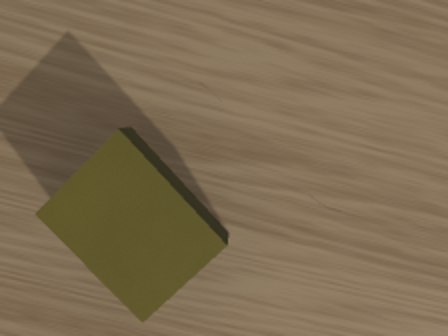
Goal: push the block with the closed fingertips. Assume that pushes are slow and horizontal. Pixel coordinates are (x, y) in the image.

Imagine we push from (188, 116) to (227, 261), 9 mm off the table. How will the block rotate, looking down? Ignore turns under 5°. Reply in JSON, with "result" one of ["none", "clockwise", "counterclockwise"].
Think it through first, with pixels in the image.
In the image, it goes mostly down.
The center of mass is at (136, 224).
The push's line passes right of the center of mass.
Pushing down, right of the center of mass, turns it clockwise.
Answer: {"result": "clockwise"}
